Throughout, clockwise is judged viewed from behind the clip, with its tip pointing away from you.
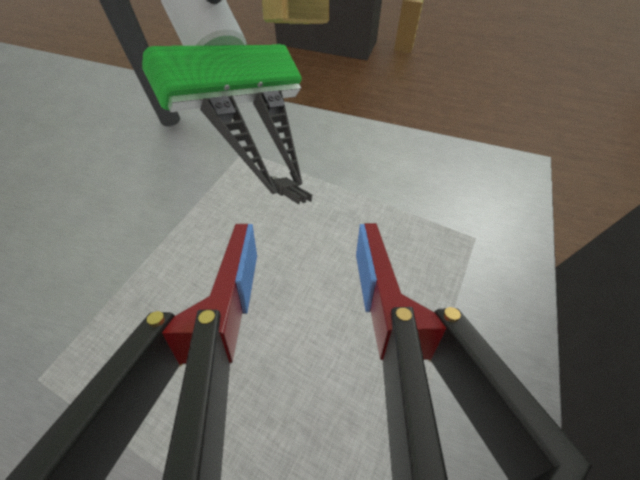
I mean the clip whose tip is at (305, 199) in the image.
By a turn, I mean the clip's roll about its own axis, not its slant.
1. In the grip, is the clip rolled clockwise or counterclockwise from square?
Counterclockwise
